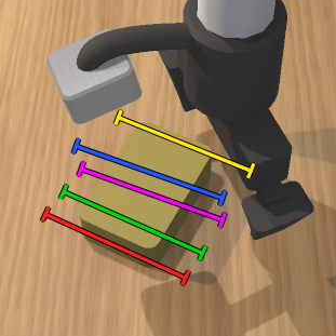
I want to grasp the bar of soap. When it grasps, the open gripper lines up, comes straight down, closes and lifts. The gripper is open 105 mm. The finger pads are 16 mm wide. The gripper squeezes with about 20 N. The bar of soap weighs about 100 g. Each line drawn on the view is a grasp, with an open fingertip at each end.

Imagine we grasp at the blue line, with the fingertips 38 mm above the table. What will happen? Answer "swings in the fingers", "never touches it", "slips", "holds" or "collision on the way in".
never touches it
